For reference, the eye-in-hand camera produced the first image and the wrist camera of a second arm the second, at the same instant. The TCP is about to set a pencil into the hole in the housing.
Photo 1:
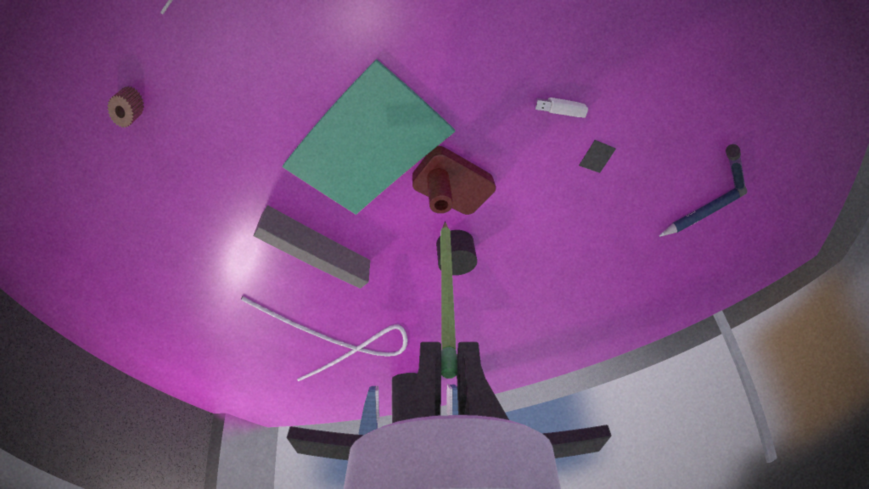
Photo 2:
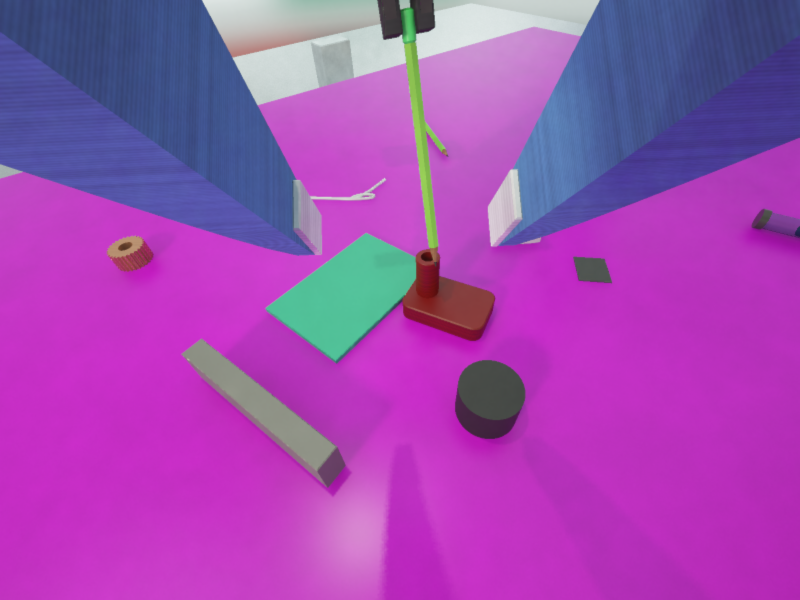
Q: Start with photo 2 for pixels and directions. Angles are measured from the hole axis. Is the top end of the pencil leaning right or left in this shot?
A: Left.
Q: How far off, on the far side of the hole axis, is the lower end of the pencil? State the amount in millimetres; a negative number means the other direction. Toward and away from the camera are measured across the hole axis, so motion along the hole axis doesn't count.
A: -13.3
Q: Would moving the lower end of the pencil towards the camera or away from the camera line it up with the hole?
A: away
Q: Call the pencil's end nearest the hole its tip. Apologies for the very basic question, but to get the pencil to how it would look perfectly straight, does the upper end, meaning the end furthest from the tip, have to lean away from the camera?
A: No
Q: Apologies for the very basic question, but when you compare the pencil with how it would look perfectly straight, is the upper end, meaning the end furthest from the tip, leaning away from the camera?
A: Yes
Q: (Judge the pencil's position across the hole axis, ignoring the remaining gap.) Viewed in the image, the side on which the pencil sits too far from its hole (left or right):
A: Right
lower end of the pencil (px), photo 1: (445, 221)
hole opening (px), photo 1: (441, 205)
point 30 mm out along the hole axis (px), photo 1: (444, 234)
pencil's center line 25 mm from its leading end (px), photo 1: (445, 237)
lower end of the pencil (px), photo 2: (435, 266)
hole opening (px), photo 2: (427, 256)
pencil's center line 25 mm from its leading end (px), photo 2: (432, 232)
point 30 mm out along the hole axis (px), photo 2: (428, 222)
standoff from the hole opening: 3.0 mm
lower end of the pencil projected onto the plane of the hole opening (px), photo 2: (435, 269)
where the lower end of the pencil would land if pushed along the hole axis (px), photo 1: (444, 218)
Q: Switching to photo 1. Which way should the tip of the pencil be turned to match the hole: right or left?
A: Left
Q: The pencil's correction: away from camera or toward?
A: Toward the camera.
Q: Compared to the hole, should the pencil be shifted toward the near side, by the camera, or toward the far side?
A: Toward the near side, 14.4 mm.
